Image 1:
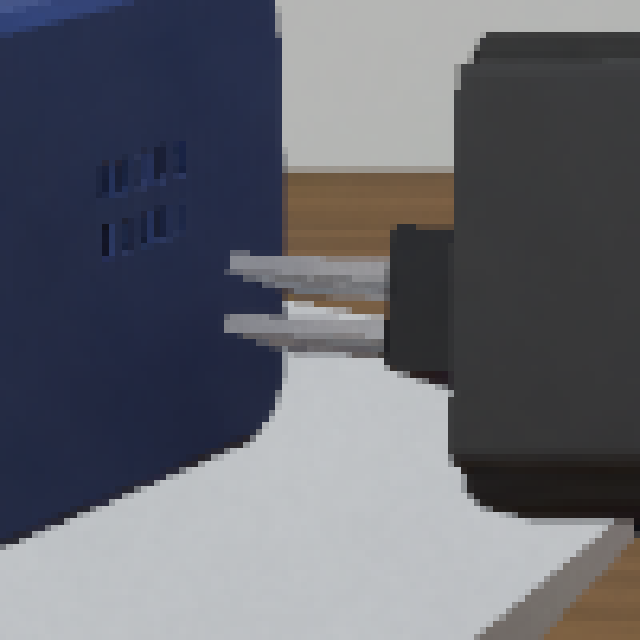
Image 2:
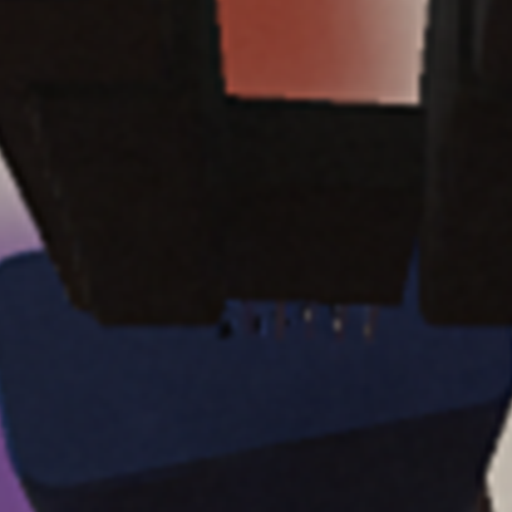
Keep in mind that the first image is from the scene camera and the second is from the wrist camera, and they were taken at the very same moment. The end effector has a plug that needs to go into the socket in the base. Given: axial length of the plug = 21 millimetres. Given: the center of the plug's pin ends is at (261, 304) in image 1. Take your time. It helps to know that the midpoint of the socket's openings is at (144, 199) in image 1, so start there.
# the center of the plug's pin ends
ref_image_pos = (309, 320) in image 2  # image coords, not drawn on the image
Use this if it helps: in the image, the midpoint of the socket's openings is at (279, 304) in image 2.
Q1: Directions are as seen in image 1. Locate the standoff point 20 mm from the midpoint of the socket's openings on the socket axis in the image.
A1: (592, 206)
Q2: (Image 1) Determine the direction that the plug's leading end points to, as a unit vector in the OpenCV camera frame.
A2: [-0.95, -0.01, 0.31]
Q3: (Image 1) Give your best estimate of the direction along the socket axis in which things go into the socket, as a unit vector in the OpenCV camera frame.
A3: [-0.94, 0.02, 0.34]
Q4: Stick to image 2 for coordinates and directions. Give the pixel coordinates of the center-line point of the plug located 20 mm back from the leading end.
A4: (326, 148)
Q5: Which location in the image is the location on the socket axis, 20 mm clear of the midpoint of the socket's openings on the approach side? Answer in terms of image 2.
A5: (278, 131)
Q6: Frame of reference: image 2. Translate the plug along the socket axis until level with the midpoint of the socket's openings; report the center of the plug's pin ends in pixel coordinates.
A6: (307, 352)
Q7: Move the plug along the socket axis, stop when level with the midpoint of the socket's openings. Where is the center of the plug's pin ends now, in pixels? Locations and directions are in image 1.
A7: (157, 302)
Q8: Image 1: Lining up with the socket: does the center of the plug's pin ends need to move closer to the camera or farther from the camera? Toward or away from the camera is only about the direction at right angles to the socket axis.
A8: Closer
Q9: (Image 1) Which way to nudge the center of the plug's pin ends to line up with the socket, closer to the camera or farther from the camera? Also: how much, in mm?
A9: Closer, 2.1 mm
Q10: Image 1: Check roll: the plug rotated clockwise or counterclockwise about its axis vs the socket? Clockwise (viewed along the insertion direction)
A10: Clockwise
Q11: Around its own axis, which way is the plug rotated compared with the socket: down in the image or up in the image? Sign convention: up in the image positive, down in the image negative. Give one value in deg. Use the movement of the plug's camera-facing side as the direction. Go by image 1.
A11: 12
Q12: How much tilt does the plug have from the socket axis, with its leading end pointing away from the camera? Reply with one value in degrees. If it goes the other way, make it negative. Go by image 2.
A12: 1
